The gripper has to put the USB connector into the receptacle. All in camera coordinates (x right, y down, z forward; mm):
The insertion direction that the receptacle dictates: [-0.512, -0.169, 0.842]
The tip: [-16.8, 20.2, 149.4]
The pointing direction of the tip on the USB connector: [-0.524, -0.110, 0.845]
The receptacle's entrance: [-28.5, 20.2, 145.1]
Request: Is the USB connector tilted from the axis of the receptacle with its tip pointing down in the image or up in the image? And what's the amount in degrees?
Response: 3 deg down

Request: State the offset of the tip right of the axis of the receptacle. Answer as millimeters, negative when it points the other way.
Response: +12

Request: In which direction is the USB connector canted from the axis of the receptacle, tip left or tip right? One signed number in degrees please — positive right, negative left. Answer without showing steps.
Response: -1
